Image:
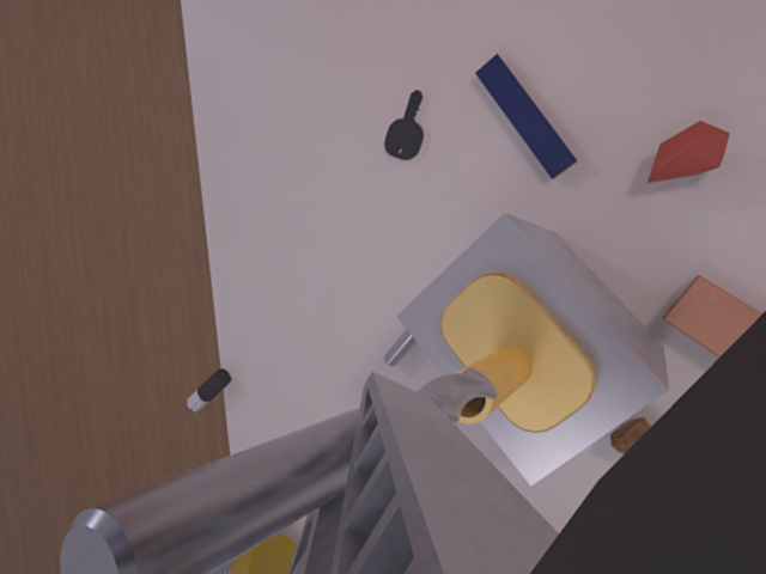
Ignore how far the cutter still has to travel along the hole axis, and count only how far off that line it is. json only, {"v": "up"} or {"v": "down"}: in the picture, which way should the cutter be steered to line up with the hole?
{"v": "down"}
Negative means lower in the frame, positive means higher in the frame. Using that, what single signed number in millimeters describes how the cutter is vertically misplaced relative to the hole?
+7.6 mm
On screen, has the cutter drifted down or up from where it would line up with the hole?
Up
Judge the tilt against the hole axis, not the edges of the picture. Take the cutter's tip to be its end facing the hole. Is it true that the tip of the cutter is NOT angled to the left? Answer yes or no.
yes
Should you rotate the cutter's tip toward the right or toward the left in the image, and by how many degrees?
Toward the left, 2°
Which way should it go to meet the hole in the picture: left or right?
Left
